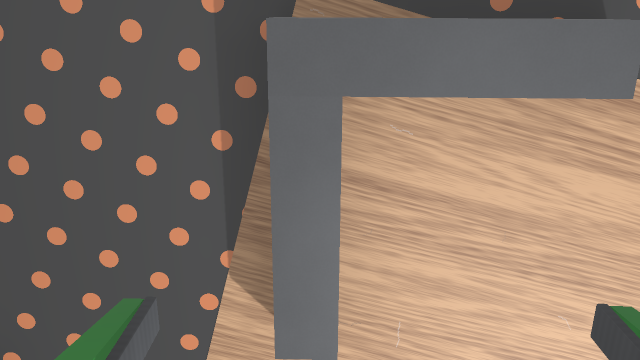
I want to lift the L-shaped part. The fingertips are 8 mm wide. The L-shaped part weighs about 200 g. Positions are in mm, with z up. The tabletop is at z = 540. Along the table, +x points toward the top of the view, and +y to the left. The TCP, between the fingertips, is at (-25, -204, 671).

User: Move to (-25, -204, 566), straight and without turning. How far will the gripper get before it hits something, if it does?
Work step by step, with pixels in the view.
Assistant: Path of the gripper's tip: (373, 316) to (353, 170)
Height above the table: 131 mm to 26 mm
Nothing is in the way.
Answer: All the way

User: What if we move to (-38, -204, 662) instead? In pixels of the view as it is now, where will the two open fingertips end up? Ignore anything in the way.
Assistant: (176, 339) and (563, 345)

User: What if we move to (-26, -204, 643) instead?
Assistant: (192, 257) and (540, 262)

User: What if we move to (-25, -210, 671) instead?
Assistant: (183, 312) and (618, 319)

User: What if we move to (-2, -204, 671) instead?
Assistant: (147, 215) and (611, 221)
